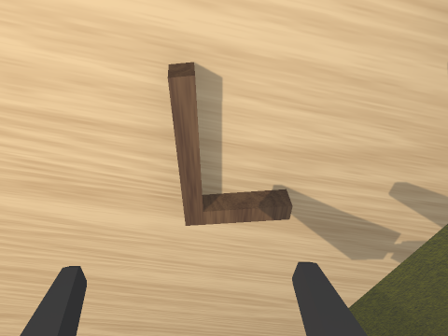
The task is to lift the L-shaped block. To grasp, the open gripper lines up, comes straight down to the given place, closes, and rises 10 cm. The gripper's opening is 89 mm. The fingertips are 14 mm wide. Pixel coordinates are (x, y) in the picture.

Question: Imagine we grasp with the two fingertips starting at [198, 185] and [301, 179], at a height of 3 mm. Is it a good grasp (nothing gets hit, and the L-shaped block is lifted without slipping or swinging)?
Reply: No.
